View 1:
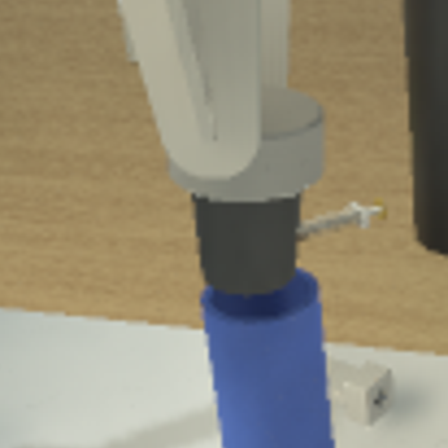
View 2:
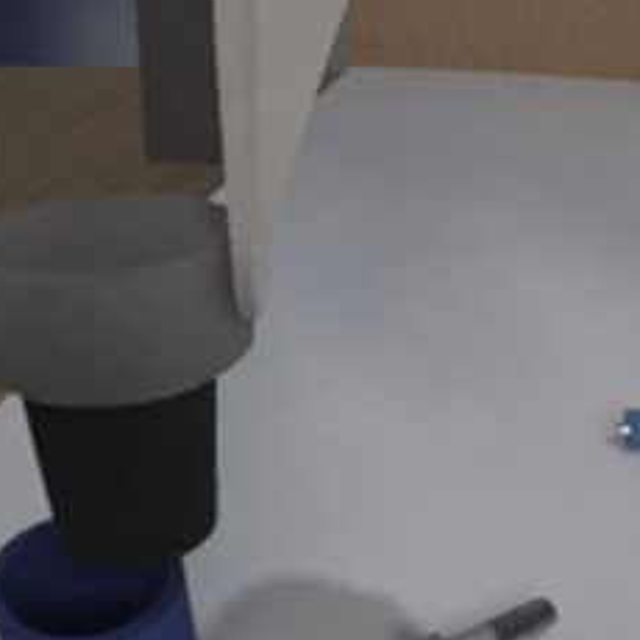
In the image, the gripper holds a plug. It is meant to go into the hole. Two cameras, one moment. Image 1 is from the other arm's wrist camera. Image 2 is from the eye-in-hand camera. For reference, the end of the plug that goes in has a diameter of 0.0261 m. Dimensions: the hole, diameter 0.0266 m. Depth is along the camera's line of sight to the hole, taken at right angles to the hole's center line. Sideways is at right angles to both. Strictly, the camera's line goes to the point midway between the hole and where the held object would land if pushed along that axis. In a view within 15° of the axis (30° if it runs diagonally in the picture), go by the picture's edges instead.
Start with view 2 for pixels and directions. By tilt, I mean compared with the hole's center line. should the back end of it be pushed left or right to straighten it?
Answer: left
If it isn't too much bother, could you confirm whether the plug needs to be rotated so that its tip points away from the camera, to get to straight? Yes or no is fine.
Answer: Yes
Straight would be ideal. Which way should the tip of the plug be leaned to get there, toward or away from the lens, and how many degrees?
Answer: Away from the lens, 5°
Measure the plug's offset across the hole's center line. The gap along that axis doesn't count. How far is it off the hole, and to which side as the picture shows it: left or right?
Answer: 10 mm to the right
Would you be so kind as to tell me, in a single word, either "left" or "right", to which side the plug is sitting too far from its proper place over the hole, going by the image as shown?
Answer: right
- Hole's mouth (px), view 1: [260, 292]
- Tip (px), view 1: [249, 271]
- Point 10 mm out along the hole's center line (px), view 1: [256, 258]
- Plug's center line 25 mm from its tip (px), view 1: [246, 179]
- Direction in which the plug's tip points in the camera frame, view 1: [-0.06, 0.89, 0.46]
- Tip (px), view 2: [136, 518]
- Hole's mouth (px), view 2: [82, 574]
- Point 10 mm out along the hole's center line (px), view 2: [70, 525]
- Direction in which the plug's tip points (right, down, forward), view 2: [0.00, 0.96, 0.27]
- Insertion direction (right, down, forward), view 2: [0.00, 0.93, 0.36]
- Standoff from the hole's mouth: 12 mm
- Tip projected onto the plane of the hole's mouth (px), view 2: [148, 578]
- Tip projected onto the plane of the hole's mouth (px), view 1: [254, 312]
